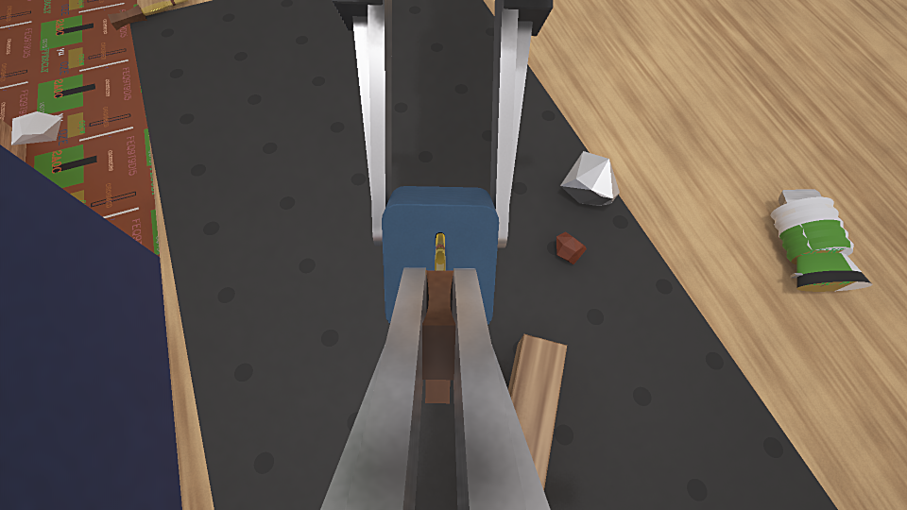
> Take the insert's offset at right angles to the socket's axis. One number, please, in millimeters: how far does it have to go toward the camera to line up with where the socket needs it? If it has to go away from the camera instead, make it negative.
-3 mm
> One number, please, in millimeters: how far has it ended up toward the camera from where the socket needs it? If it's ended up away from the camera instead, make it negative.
+3 mm
